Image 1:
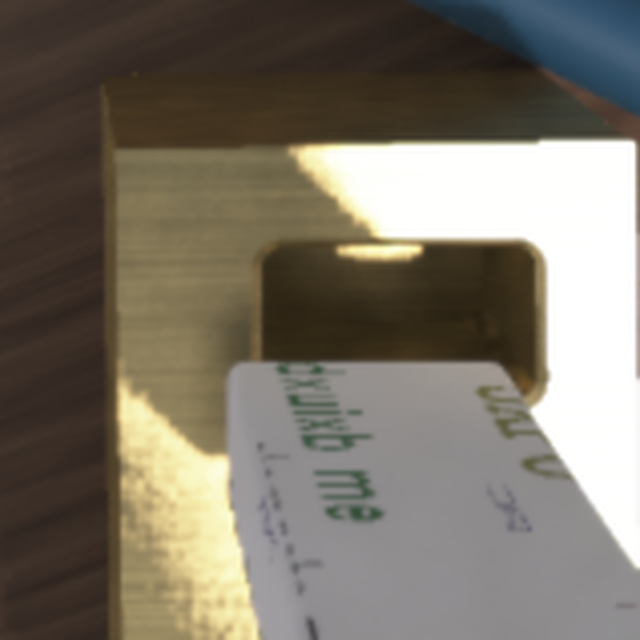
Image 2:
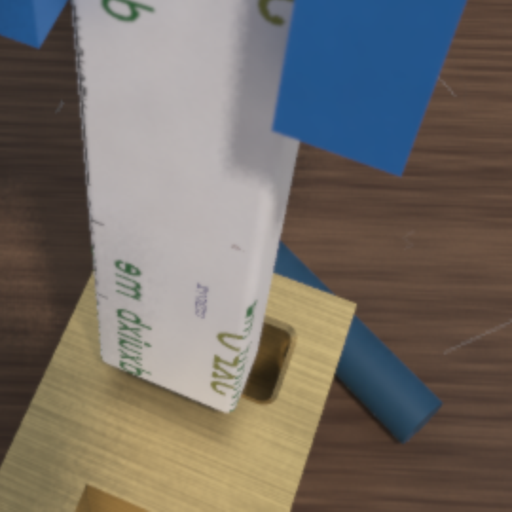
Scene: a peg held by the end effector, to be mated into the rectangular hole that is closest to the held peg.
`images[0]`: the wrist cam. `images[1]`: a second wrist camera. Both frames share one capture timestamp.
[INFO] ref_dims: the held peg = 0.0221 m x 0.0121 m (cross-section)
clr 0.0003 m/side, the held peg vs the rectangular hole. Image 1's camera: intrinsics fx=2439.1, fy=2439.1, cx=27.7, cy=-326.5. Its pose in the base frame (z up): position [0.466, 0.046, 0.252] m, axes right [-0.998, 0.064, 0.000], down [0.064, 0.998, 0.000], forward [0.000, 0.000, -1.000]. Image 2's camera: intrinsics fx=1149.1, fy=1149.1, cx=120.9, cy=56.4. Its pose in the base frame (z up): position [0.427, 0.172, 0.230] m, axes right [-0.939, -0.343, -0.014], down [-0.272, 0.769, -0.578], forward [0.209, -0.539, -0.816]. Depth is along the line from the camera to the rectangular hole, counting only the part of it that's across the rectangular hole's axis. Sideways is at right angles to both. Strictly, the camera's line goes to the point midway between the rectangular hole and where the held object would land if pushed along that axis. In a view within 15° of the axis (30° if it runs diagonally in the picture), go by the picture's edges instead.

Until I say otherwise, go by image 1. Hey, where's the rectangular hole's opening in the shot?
[400, 326]
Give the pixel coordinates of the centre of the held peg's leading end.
[365, 434]
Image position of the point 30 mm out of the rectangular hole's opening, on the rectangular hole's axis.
[466, 440]
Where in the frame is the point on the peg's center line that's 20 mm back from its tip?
[401, 517]
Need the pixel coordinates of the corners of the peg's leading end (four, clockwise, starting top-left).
[241, 372], [489, 373], [489, 496], [241, 495]
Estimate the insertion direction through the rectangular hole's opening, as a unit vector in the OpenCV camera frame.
[0.00, 0.00, 1.00]
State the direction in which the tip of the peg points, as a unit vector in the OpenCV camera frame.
[0.01, 0.01, 1.00]
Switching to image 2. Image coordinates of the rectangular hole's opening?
[215, 340]
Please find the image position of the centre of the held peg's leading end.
[179, 354]
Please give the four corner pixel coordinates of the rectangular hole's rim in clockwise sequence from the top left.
[164, 281], [294, 331], [269, 402], [135, 349]
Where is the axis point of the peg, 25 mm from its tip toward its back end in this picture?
[183, 285]
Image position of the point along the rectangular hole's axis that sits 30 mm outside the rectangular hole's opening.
[226, 260]
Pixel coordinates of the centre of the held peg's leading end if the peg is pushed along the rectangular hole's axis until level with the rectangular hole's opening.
[177, 369]
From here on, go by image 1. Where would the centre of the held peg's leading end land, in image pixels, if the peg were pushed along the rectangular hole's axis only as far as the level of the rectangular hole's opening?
[355, 410]
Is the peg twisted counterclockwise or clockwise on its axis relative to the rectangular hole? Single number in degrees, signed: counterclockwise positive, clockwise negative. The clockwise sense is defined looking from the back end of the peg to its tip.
-1
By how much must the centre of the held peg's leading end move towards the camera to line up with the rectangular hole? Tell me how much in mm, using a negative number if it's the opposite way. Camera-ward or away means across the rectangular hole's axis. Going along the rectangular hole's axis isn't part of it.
4.5
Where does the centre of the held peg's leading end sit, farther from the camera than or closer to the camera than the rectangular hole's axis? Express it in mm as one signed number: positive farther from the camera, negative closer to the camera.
4.5
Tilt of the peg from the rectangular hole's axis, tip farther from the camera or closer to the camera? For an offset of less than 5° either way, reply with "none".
none
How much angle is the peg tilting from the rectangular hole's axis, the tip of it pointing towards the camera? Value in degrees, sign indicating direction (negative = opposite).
-1
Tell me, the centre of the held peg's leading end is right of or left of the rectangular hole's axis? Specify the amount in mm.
6.5 mm left
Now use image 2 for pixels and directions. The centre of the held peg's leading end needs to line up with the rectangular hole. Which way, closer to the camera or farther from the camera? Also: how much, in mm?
5.6 mm farther
